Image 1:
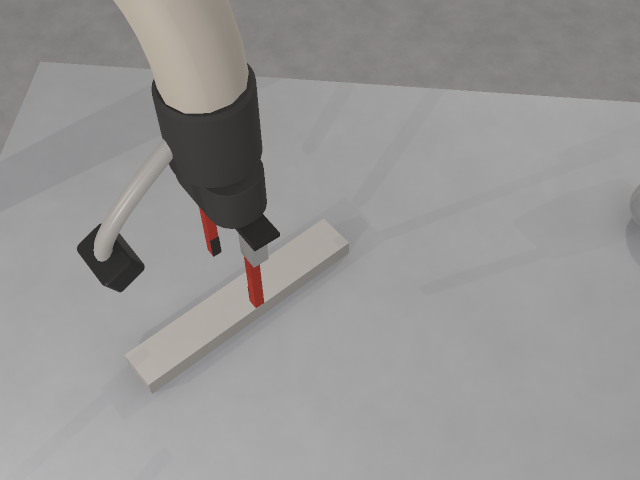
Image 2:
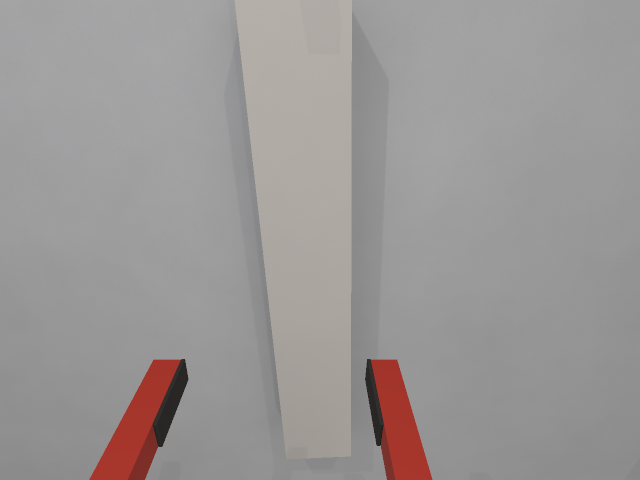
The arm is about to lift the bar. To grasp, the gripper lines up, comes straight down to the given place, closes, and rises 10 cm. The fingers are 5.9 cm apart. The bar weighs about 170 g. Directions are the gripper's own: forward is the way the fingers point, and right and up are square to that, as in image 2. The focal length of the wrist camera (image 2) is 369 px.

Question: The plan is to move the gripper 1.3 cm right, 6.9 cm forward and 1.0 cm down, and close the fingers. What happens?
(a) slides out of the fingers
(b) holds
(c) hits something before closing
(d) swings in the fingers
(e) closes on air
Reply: b

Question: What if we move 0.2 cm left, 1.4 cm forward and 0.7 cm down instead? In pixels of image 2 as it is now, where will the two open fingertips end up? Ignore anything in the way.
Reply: (195, 354) and (354, 354)

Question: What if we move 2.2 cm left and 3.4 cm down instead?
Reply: (137, 438) and (298, 437)

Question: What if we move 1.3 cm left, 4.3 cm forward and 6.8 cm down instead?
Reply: (204, 406) and (320, 406)

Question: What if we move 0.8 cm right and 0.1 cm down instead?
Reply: (212, 372) and (390, 372)

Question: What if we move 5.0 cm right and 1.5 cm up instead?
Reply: (342, 333) and (526, 333)

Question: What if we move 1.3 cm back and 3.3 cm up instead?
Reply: (157, 310) and (383, 311)
